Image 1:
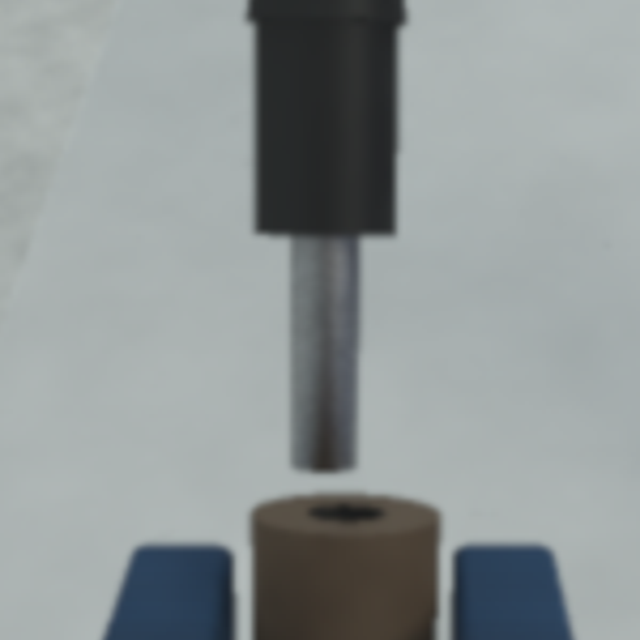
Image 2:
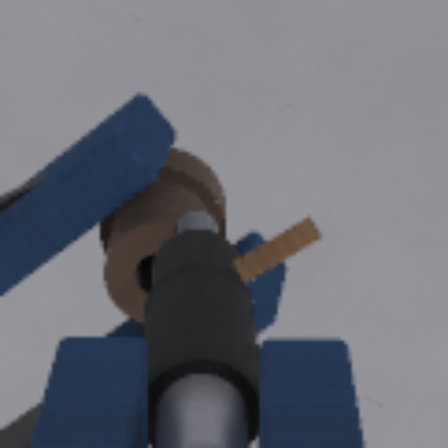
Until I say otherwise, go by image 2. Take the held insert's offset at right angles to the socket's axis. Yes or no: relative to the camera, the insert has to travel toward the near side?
No
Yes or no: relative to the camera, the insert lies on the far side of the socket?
No
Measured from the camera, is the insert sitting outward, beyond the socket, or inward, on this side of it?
Inward
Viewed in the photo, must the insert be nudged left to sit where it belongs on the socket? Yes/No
Yes
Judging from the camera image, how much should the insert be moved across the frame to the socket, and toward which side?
3.5 mm toward the left
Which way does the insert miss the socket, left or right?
right
